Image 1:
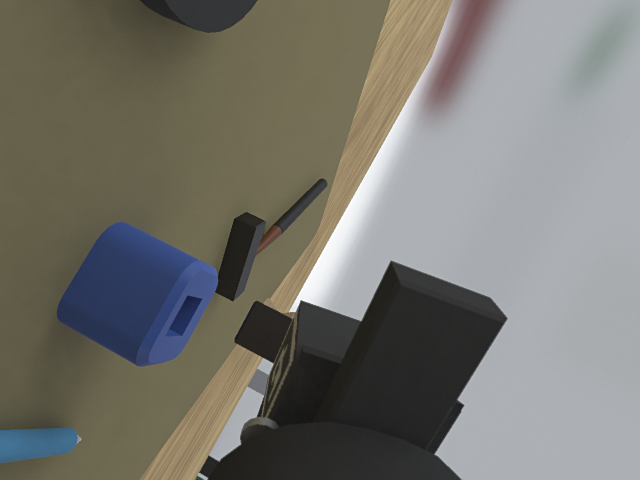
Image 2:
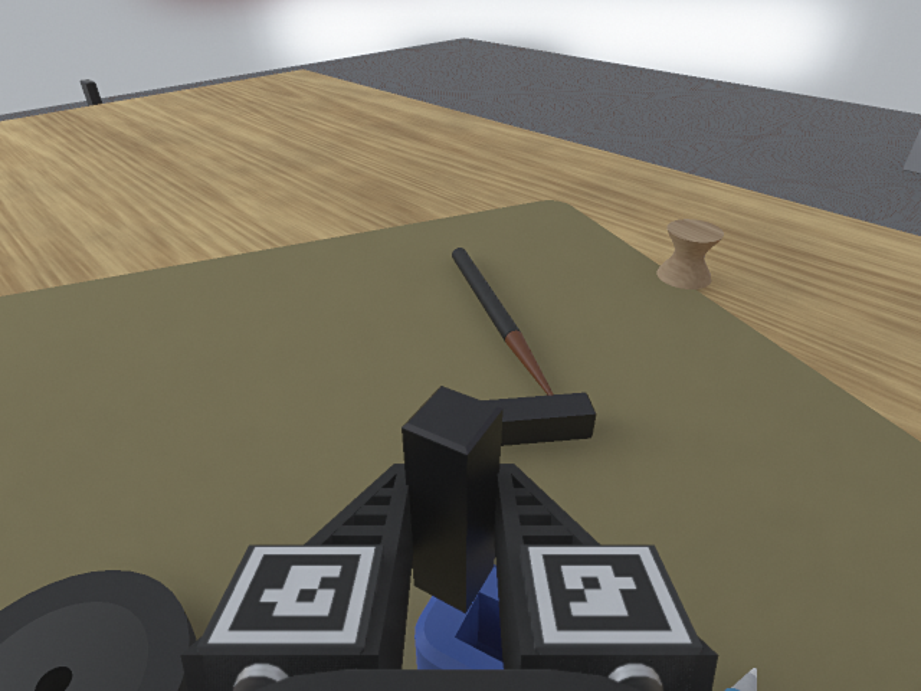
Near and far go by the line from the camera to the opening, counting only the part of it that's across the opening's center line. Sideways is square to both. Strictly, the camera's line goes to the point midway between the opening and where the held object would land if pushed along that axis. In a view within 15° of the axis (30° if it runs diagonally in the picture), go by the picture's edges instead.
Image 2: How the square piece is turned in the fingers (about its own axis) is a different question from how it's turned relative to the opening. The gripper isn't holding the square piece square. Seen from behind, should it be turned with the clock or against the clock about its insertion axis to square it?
It should be turned against the clock.
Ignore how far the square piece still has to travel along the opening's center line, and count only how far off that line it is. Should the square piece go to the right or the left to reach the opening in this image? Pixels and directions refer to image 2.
The right
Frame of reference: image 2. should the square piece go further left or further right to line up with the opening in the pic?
further right
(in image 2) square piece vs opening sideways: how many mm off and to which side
7.6 mm, left
